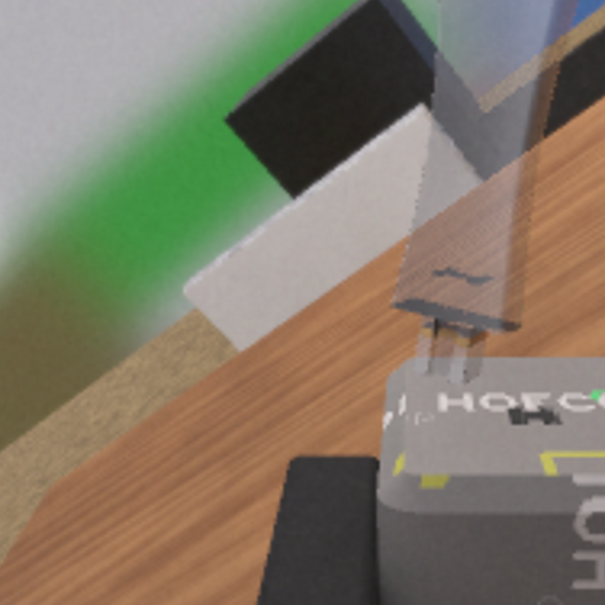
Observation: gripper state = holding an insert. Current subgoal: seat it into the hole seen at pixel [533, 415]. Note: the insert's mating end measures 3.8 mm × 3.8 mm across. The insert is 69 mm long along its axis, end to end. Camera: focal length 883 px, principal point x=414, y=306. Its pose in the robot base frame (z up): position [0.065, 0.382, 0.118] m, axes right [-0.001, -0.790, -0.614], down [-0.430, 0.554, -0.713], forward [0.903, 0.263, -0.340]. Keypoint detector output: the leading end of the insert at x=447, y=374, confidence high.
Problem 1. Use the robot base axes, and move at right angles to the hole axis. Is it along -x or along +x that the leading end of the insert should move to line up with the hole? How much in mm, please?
+x, 10 mm
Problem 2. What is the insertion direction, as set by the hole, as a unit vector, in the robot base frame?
[-0.20, 0.60, -0.77]
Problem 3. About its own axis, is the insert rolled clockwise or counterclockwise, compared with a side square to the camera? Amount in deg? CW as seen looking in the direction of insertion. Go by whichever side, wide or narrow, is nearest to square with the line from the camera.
Hard to tell from this view: somewhere between 25° clockwise and 4° counterclockwise. A closer look or another angle would help.
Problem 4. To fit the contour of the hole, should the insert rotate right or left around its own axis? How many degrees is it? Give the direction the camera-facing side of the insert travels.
Unclear from this view: probably between 20° right and 50° right. I'd look again from closer, or from another side.
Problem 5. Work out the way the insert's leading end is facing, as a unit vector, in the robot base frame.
[-0.20, 0.71, -0.68]
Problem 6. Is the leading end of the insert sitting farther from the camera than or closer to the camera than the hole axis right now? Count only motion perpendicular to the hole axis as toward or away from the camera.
closer
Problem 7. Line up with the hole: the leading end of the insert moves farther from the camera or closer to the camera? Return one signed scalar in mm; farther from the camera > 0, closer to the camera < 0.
11
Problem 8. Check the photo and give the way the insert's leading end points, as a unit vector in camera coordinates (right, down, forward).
[-0.14, 0.96, 0.24]
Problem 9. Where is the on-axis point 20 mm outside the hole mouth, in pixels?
x=541, y=186
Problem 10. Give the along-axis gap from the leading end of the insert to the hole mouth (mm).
7 mm
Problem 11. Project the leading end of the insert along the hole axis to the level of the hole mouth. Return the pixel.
x=446, y=464
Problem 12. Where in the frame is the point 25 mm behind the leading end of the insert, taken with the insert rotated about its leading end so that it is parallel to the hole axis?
x=450, y=21
